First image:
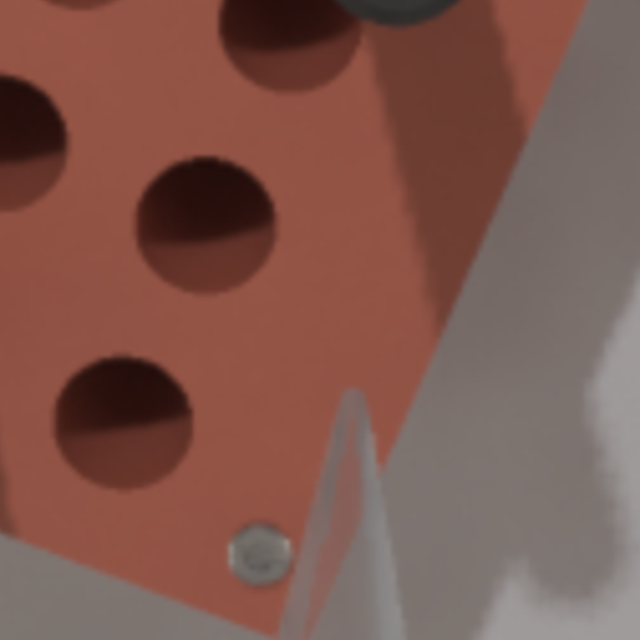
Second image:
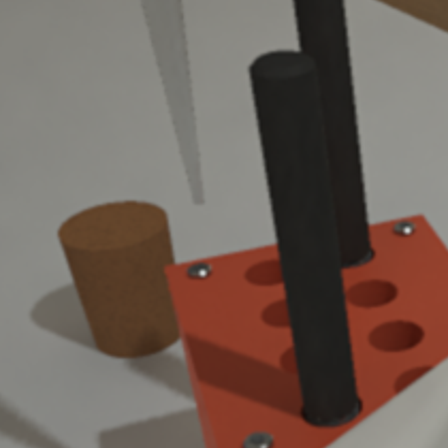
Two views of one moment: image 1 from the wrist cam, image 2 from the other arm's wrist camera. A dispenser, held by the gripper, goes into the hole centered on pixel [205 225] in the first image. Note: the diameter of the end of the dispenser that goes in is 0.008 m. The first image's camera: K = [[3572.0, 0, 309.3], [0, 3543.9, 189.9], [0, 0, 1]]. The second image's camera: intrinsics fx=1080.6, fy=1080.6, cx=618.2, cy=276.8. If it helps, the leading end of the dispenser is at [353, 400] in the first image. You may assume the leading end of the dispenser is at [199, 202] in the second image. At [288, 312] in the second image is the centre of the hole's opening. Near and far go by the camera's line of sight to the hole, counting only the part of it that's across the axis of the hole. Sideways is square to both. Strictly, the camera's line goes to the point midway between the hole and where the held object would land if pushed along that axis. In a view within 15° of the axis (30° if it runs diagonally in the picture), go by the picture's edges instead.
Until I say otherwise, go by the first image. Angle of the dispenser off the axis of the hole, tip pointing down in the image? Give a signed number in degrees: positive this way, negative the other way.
-1.6

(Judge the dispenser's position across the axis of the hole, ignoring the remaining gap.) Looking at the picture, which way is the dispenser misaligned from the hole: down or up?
Down

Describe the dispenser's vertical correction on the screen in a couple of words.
Move it up

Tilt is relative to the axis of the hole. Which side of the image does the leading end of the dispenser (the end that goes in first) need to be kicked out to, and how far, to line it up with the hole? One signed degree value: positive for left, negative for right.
1.5°
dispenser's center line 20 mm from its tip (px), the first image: [347, 511]
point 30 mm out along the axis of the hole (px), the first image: [191, 343]
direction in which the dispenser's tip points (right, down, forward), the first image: [0.03, -0.25, 0.97]
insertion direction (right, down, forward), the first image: [0.00, -0.22, 0.98]
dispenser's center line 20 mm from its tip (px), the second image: [177, 84]
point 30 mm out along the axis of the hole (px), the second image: [263, 157]
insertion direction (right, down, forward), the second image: [-0.03, 0.85, 0.53]
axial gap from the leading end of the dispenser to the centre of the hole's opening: 23.4 mm
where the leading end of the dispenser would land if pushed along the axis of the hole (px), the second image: [223, 322]
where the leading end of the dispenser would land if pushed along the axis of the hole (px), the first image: [349, 304]
